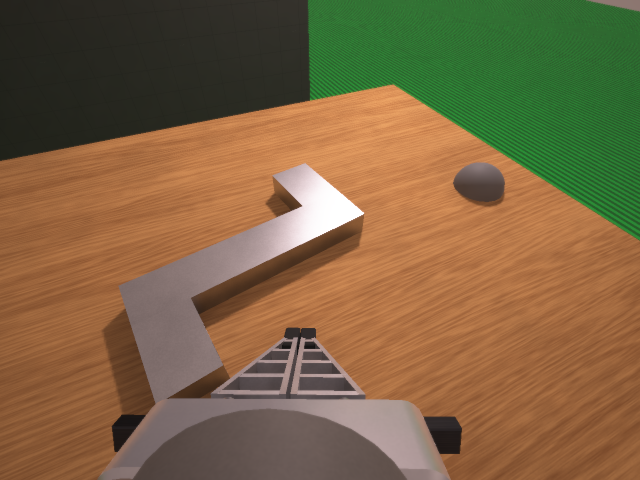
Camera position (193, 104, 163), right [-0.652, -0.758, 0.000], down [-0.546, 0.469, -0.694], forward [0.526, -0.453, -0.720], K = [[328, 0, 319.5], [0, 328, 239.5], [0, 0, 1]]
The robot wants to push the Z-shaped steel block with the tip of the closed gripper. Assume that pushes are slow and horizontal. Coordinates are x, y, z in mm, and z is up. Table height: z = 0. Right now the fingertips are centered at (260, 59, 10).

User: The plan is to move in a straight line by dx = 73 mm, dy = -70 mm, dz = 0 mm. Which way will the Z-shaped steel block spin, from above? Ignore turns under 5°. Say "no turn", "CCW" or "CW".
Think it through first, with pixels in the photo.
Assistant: The push goes from (300, 335) to (313, 206).
In the photo, it goes mostly up.
The center of mass is at (256, 254).
The push's line passes right of the center of mass.
Pushing up, right of the center of mass, turns it counterclockwise.
Answer: CCW

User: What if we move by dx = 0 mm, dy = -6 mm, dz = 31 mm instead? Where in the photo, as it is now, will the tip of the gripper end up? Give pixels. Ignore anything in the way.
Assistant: (308, 293)

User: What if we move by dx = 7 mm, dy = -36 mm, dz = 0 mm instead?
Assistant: (343, 288)

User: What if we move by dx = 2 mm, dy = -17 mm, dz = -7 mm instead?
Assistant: (323, 320)

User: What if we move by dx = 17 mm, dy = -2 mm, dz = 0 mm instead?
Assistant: (284, 311)

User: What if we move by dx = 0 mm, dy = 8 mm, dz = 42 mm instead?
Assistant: (281, 297)
